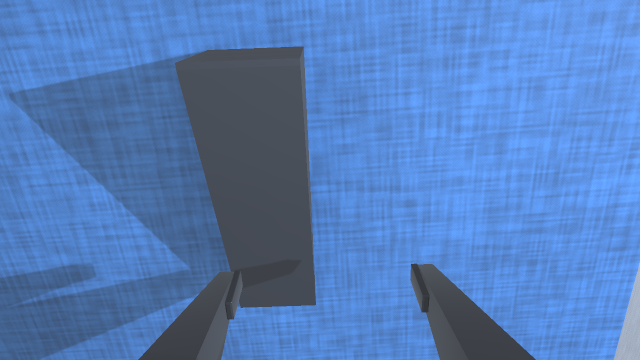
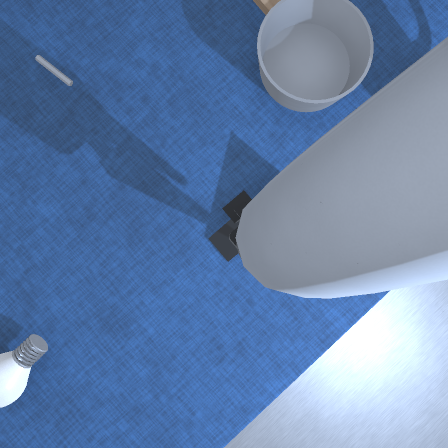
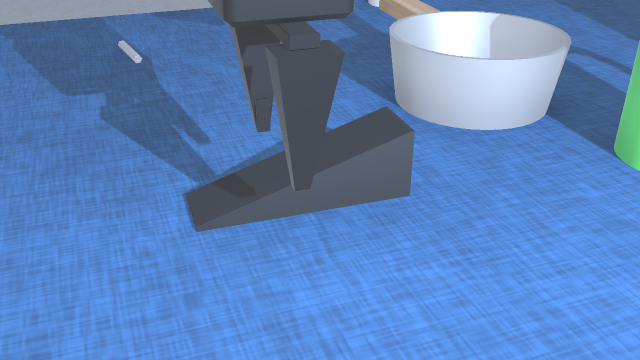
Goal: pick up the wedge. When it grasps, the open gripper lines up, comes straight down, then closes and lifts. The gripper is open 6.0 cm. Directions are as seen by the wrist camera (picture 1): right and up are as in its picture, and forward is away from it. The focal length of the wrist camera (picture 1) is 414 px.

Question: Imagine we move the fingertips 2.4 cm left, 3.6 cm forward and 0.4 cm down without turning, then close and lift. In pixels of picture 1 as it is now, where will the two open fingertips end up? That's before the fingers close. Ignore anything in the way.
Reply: (203, 268) and (338, 263)

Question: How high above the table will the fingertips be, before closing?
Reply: 0.7 cm

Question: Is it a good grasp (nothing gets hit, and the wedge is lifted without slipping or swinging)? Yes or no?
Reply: Yes
